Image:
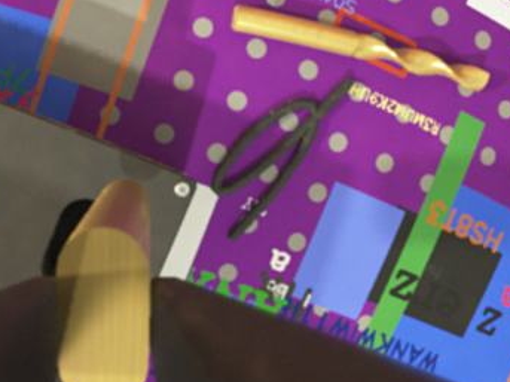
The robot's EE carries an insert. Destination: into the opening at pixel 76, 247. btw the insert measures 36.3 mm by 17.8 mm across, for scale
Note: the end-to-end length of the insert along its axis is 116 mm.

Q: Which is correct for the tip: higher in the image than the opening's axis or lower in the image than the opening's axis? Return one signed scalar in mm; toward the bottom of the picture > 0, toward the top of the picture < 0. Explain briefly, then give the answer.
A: Tip at (124, 228), opening at (76, 247)
Gap along the axis ≈ 27.4 mm
Pushed straight in, it lands at (122, 219)
Its miss has a component of 27.3 px toward the top of the picture
Scale that way ≈ 2.45 px/mm
Offset = 27.3 / 2.45 = 11.1 mm
=> -11.1
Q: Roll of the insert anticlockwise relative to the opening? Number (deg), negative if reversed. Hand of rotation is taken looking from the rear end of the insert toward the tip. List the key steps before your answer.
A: Across its tip, its midline runs from (99, 228) to (148, 228)
Matched to the opening, that would run from (101, 219) to (147, 238)
So it's rolled about 22° anticlockwise
=> 22
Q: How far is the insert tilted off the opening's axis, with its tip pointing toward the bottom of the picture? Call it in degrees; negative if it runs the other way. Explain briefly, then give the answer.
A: Tip at (124, 228)
50 mm back along its center line: (118, 254)
If it were straight, that would be at (129, 250)
The difference has a component of 4.2 px toward the bottom of the picture
At about 3.4 px/mm, that's 4.2 / 3.4 = 1.2 mm
Its rear end leans asin(1.2 / 50) = 1° that way, so its tip points toward the top of the picture
=> -1
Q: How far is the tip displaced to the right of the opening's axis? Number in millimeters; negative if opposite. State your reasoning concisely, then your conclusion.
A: Tip at (124, 228), opening at (76, 247)
Gap along the axis ≈ 27.4 mm
Pushed straight in, it lands at (122, 219)
Its miss has a component of 45.8 px to the right
Scale that way ≈ 2.47 px/mm
Offset = 45.8 / 2.47 = 18.5 mm
=> 18.5
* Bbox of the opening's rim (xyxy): [41, 199, 112, 294]
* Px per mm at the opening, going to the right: 2.5
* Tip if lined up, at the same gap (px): (73, 258)
